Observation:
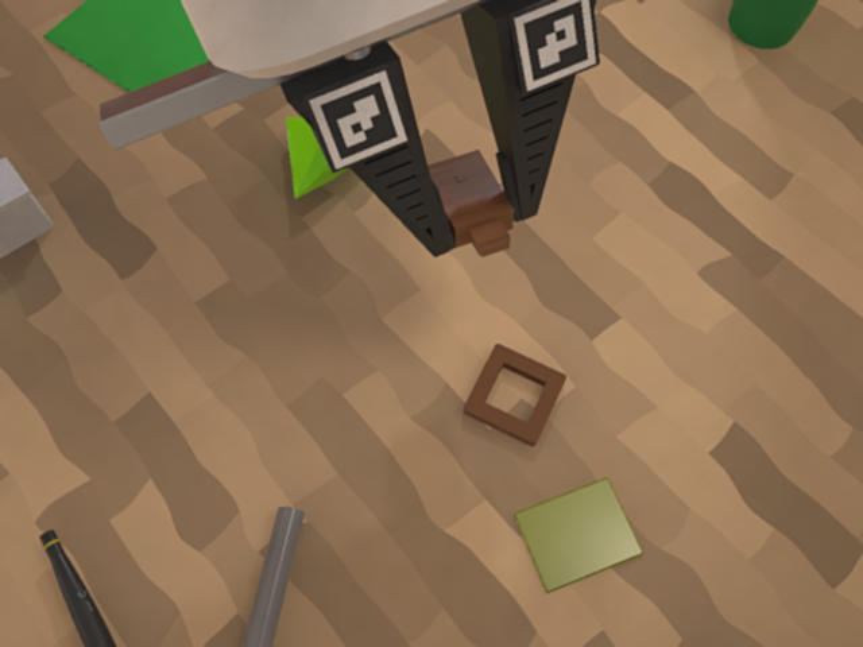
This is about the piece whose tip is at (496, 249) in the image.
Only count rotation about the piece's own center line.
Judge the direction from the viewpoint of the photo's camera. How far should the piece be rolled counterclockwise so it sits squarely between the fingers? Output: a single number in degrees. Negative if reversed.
7.4

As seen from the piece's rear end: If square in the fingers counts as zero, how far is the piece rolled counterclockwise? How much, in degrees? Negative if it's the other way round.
7.4
